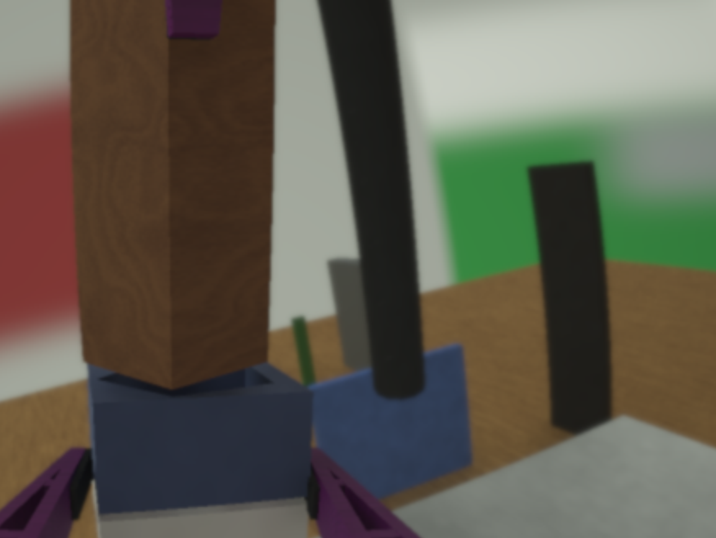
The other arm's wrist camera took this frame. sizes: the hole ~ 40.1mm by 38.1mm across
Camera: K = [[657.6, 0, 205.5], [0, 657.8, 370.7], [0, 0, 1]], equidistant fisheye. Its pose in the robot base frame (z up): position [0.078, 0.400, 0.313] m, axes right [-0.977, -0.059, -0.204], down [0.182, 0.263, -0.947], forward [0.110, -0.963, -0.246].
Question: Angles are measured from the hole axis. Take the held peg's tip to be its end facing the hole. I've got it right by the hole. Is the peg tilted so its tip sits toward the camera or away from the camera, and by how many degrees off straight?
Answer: Tip away from the camera, 10.6°
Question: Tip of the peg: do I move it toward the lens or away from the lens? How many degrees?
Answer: Toward the lens, 10.6°
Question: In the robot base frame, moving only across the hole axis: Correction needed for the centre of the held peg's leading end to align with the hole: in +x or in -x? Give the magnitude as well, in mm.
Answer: -x, 2 mm
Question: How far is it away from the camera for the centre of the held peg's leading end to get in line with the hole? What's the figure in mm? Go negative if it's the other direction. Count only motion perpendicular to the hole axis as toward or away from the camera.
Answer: 6
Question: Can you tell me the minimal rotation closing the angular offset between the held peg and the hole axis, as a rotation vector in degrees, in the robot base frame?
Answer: [10, 1, 2]
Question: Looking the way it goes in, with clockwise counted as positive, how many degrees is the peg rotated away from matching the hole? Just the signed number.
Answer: -6.7
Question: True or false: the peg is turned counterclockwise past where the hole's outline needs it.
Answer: True
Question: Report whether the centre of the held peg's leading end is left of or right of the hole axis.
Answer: left
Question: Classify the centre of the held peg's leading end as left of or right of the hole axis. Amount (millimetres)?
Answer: left, 3 mm
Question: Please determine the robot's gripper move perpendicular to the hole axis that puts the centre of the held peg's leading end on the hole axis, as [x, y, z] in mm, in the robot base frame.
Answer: [-1.9, -6.5, -0.8]
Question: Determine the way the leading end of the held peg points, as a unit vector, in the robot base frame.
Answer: [0.21, -0.12, -0.97]
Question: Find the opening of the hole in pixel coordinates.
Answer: (187, 375)
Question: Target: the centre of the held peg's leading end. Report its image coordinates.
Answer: (175, 351)
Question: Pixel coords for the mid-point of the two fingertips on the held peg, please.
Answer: (168, 58)
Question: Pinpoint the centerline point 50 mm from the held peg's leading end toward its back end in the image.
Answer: (173, 118)
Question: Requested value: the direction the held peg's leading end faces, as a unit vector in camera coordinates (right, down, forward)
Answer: [0.00, 0.93, 0.38]
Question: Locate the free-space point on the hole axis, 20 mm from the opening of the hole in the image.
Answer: (187, 288)
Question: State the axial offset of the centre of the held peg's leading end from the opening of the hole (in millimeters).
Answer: 7 mm
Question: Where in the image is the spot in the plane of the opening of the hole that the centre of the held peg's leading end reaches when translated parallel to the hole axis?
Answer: (176, 381)
